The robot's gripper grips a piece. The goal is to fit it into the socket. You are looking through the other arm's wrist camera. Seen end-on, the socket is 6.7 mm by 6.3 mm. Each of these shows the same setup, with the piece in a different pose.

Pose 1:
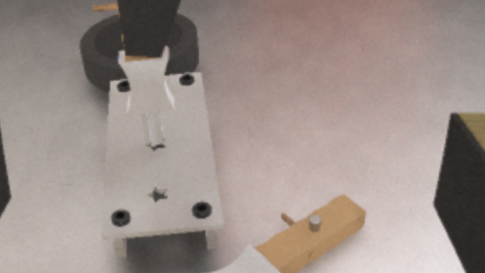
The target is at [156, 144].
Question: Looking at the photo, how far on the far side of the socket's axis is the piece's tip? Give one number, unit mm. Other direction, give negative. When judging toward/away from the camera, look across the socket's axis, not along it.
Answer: 0.0
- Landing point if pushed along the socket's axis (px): [156, 144]
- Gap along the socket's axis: 1.1 mm

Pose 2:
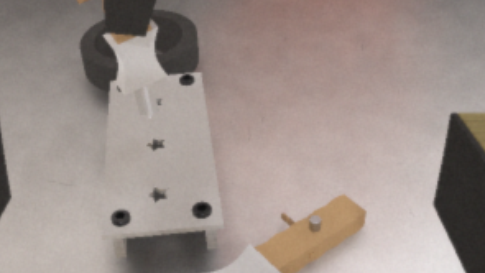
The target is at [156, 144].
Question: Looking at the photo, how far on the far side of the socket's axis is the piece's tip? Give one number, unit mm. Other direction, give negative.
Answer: 3.8
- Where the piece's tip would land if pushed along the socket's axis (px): [152, 137]
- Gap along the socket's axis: 10.3 mm

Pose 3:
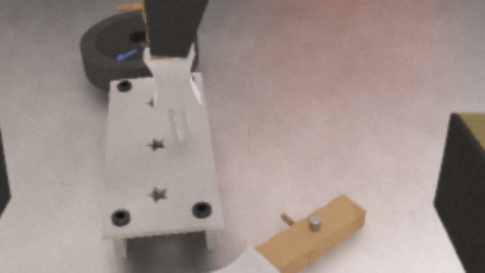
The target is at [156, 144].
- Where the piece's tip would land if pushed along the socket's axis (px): [183, 141]
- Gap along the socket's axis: 2.1 mm

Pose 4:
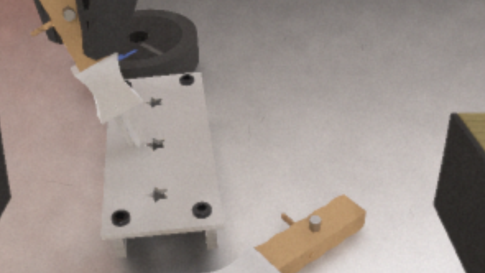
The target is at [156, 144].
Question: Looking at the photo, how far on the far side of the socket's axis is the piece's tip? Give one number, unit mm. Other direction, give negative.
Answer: 1.2
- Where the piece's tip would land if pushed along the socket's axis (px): [139, 144]
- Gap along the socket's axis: 1.0 mm

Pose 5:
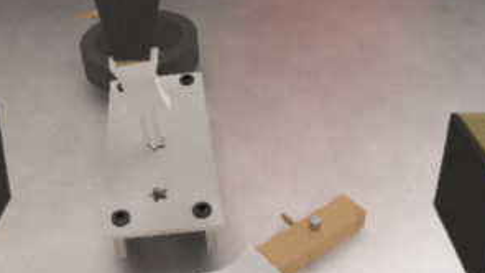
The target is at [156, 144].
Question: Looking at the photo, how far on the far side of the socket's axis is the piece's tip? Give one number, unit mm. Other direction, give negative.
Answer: -0.1
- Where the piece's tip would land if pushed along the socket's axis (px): [156, 144]
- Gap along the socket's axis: 0.4 mm
